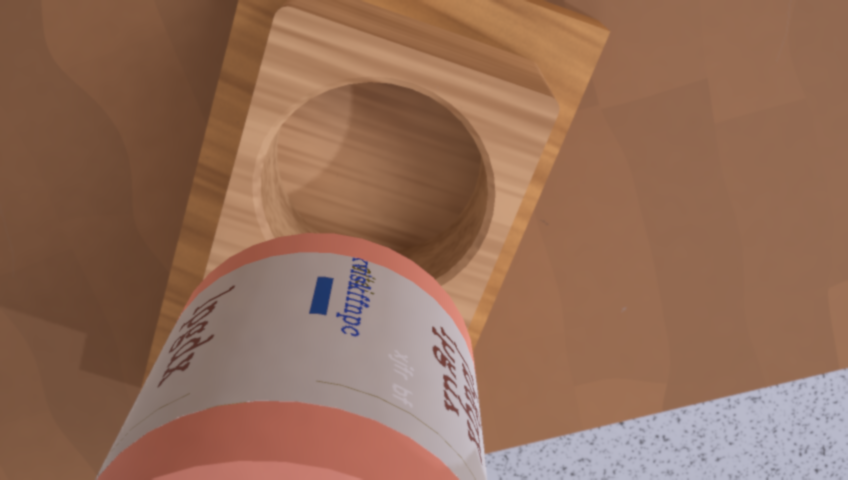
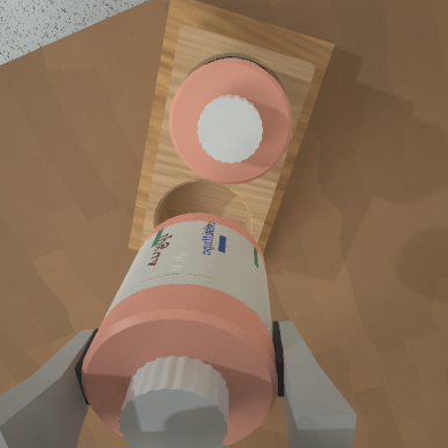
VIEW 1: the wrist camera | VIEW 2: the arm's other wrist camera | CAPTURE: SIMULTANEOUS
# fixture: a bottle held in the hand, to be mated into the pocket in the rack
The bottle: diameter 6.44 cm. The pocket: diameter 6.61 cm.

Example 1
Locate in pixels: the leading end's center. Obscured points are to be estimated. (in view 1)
(324, 365)
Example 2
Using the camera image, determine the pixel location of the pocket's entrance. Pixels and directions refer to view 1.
(374, 196)
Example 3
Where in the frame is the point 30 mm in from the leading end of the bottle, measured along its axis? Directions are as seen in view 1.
(308, 452)
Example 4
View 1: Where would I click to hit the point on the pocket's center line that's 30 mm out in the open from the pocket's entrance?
(368, 238)
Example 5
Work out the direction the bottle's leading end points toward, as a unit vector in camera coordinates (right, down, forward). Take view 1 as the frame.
[0.00, -0.41, 0.91]
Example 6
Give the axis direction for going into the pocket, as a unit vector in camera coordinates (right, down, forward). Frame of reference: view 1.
[0.00, -0.41, 0.91]
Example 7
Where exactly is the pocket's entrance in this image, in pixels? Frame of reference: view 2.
(203, 226)
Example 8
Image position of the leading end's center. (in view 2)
(202, 268)
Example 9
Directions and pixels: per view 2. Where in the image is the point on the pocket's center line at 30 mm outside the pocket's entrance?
(198, 247)
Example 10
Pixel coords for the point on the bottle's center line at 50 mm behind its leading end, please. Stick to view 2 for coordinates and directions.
(189, 338)
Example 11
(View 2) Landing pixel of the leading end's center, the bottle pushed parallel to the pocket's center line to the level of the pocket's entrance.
(212, 212)
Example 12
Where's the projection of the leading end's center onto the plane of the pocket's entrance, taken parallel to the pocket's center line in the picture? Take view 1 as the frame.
(349, 231)
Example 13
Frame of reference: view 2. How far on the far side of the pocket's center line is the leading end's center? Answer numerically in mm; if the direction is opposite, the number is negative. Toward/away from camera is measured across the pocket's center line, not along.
-12.3
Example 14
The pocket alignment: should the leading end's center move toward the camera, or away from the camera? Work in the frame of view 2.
away
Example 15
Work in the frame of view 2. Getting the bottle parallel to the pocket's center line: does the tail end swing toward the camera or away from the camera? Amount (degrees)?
0°
